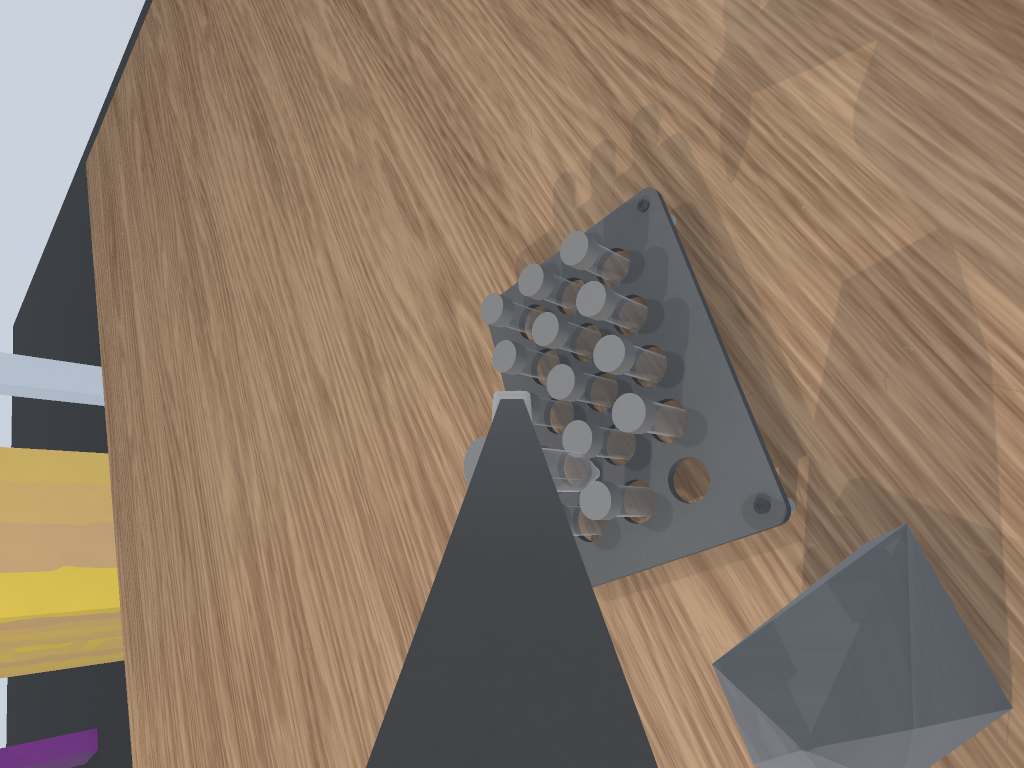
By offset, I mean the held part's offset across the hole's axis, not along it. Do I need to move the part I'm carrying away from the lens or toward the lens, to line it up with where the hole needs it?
I need to move it away from the lens.

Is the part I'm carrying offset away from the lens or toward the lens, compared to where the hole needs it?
It's offset toward the lens.

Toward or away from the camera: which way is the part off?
Toward the camera
